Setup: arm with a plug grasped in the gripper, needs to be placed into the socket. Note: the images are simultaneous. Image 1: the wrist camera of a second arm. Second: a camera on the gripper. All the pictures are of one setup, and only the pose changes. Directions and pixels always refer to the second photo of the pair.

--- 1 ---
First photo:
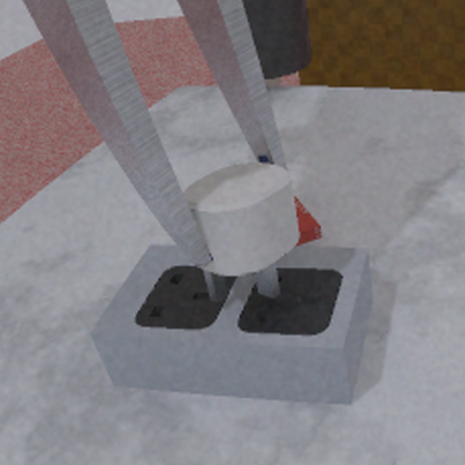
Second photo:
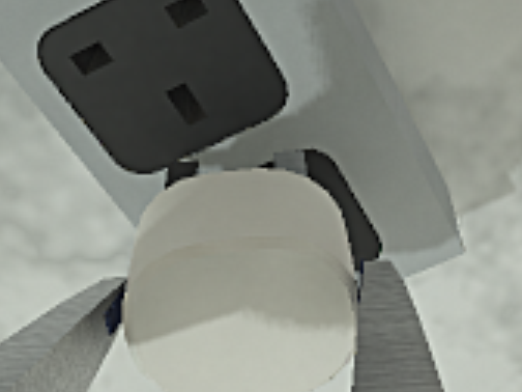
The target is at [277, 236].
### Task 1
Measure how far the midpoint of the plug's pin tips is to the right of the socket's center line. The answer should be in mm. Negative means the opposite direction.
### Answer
-8.1
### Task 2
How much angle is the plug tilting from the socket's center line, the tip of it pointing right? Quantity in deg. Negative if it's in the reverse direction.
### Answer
-3
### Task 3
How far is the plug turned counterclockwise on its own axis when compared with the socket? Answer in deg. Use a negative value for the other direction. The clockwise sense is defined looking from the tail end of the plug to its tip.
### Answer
-23
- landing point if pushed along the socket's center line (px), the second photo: [244, 192]
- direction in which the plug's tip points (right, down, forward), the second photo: [-0.16, -0.54, 0.83]

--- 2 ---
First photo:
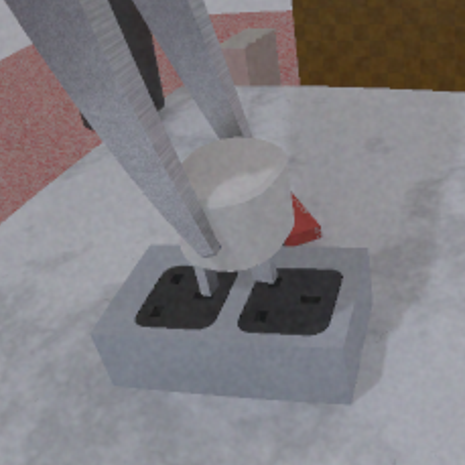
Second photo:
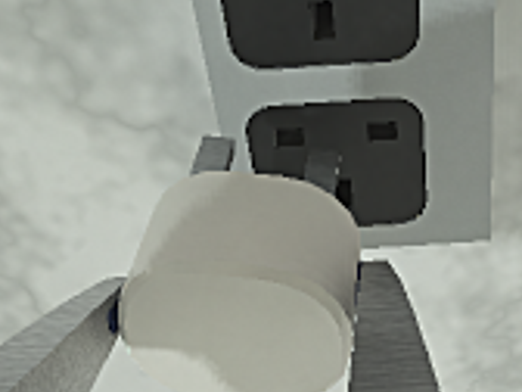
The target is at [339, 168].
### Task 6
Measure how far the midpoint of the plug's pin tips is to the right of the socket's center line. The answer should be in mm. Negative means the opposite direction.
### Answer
-15.1
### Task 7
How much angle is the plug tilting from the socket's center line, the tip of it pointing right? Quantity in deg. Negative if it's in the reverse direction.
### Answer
4
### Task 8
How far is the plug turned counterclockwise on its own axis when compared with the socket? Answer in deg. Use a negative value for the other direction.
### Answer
-10
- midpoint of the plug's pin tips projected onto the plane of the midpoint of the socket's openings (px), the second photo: [278, 135]
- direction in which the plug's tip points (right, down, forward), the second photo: [0.04, -0.66, 0.75]

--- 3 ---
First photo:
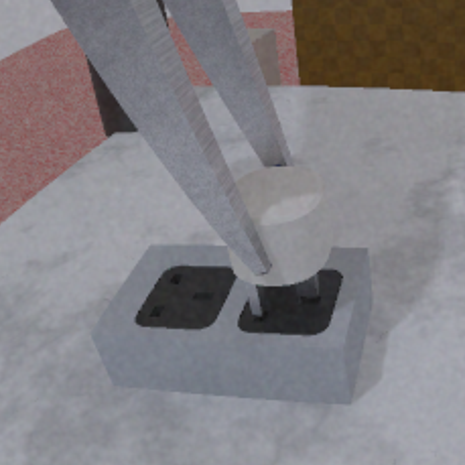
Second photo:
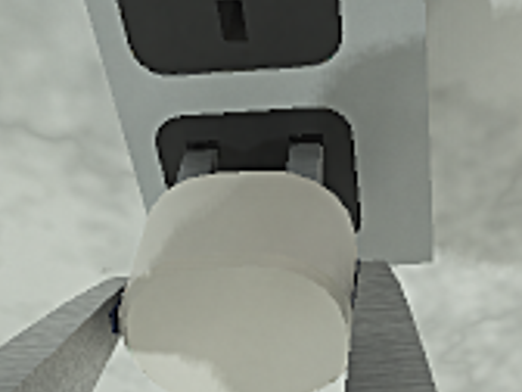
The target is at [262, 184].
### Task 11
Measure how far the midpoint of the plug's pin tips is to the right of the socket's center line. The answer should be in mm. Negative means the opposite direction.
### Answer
0.0
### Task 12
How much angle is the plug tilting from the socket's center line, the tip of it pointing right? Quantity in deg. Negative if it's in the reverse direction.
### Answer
0
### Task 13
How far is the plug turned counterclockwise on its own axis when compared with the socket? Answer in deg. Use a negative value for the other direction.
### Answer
0
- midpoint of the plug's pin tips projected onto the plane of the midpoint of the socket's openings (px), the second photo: [262, 184]
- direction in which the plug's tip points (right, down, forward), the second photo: [-0.04, -0.62, 0.78]
